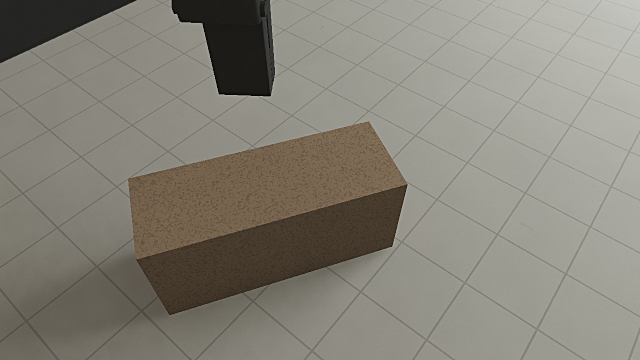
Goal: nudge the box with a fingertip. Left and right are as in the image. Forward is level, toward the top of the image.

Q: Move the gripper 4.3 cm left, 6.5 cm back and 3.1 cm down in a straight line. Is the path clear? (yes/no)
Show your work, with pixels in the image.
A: Path of the gripper's tip: (247, 83) to (121, 259)
Height above the table: 5.5 cm to 2.4 cm
After 3.3 cm, a finger hits the box at (225, 155).
Answer: no
